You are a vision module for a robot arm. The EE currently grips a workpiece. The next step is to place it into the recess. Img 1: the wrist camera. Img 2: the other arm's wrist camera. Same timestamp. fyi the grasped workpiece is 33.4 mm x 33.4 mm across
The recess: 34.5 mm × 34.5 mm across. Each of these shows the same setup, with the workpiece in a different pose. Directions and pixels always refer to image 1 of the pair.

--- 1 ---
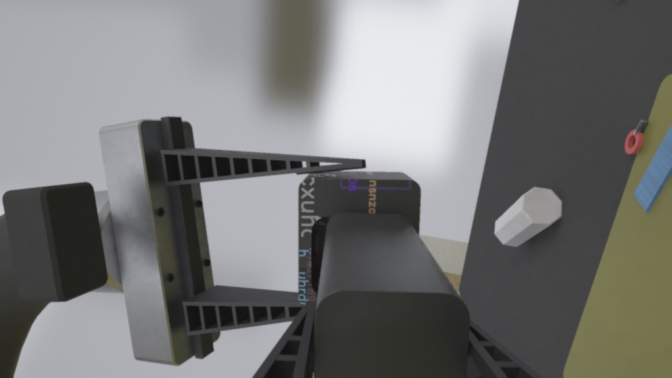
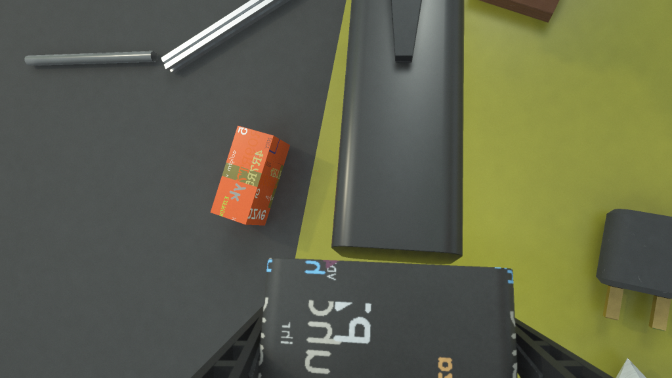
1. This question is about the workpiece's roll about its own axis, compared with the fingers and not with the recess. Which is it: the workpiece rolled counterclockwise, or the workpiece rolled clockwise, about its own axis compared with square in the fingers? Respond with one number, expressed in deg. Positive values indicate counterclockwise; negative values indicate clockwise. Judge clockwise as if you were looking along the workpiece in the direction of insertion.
0
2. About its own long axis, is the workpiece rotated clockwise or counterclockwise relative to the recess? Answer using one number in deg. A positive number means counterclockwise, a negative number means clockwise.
-1
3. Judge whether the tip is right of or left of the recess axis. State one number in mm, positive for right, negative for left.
6.0
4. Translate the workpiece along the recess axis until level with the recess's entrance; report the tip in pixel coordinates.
(367, 251)

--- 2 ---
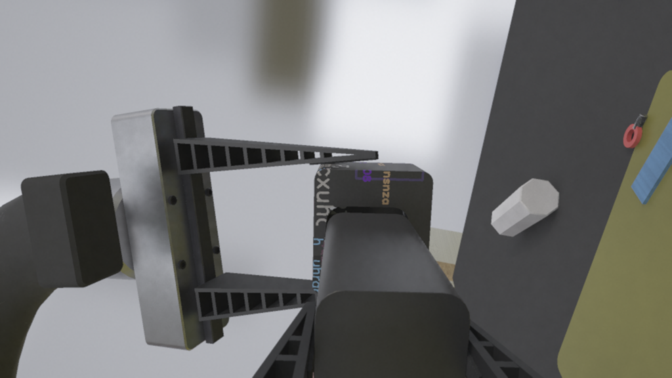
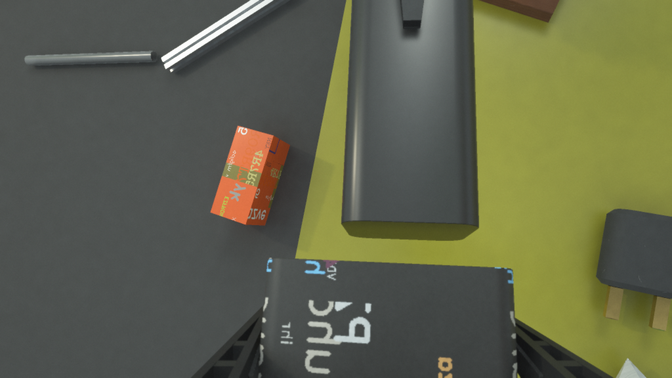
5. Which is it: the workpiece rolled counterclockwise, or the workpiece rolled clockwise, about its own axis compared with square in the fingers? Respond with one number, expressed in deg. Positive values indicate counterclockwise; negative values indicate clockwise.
0
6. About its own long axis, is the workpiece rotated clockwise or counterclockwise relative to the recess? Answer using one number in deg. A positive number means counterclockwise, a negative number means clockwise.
0
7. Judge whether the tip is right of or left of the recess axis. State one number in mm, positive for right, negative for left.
0.0
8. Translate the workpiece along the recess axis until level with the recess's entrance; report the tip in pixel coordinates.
(366, 247)

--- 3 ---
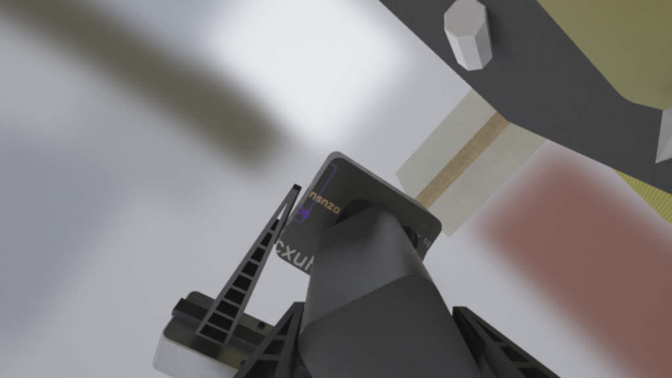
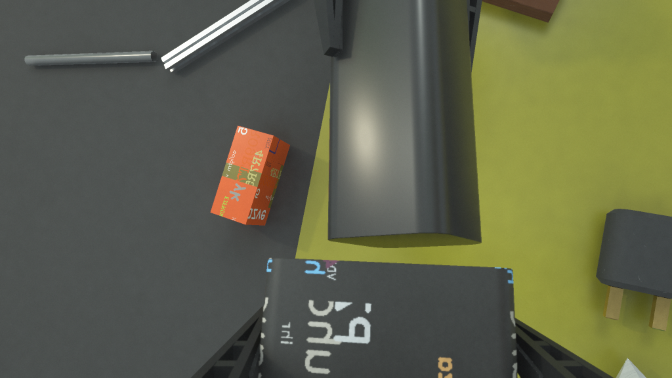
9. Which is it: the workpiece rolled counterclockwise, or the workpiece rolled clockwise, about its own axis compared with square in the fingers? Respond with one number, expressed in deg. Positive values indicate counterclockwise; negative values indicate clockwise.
29
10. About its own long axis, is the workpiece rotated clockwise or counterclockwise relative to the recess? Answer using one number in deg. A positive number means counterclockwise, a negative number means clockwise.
-29
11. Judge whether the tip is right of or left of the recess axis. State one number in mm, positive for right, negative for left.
-0.3
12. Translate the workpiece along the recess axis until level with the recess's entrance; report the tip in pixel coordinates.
(366, 248)

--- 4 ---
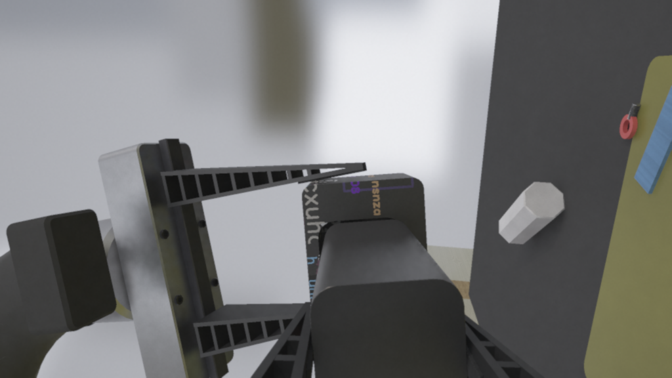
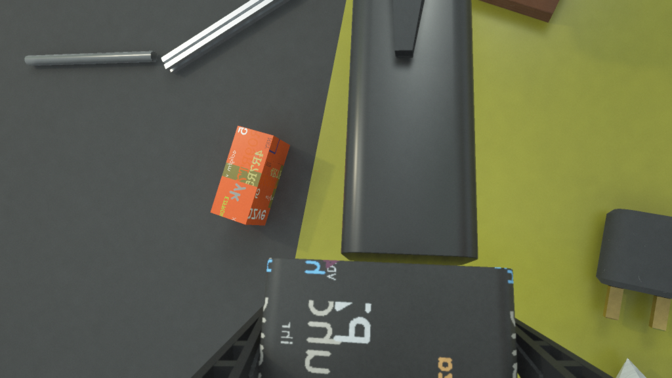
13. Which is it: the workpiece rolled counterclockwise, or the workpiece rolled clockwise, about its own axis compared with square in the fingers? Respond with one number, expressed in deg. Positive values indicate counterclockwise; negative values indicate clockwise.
6
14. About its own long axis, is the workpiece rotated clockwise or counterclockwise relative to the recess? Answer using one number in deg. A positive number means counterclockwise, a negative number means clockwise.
0
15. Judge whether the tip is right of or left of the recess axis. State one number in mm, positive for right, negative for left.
2.2
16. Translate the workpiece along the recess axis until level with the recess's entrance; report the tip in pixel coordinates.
(368, 261)
